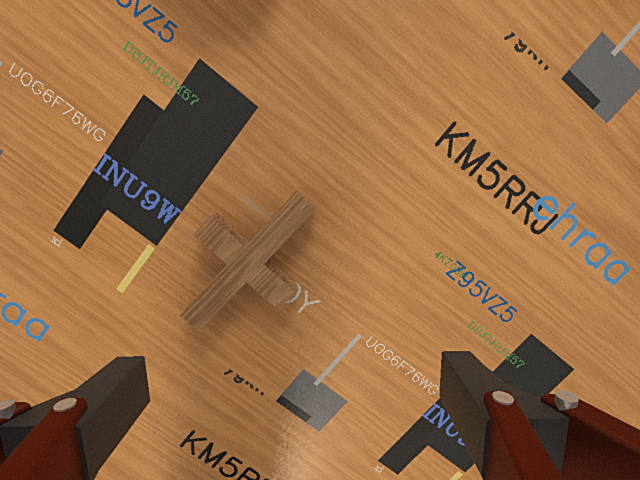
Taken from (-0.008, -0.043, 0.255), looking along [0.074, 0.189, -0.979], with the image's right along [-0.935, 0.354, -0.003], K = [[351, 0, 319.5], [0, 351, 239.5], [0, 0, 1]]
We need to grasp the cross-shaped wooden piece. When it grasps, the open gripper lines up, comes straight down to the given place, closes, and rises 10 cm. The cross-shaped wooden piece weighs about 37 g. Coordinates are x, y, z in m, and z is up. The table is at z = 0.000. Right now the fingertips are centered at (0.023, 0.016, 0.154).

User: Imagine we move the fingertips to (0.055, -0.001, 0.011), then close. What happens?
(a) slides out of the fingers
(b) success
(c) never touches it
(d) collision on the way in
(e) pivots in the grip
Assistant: b
